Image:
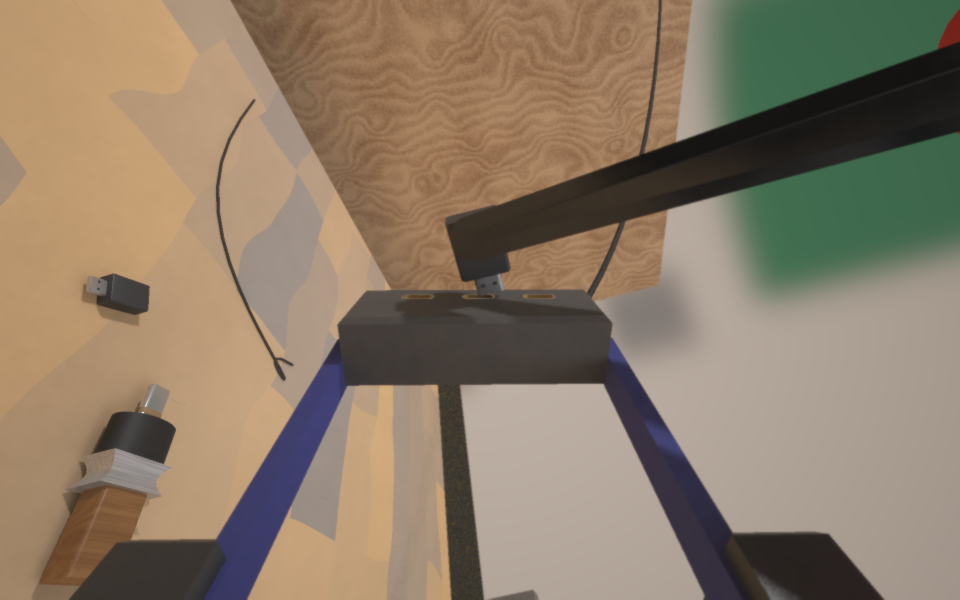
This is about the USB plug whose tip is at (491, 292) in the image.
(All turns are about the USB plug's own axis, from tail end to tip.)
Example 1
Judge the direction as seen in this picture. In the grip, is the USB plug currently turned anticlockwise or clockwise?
anticlockwise
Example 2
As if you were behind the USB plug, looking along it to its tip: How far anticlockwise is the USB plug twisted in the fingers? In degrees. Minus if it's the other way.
+22
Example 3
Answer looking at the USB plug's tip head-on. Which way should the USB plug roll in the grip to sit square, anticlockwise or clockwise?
anticlockwise
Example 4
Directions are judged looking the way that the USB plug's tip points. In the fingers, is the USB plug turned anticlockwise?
yes
